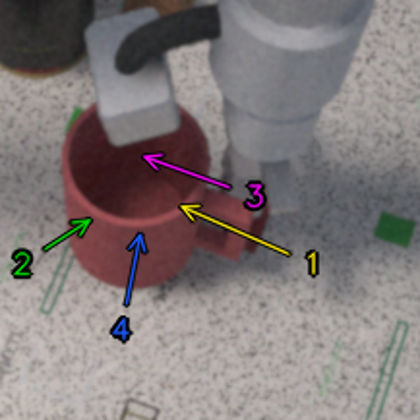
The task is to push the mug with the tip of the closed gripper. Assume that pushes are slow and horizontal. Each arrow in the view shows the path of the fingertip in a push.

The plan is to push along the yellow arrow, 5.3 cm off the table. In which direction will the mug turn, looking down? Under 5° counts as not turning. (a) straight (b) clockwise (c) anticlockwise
a
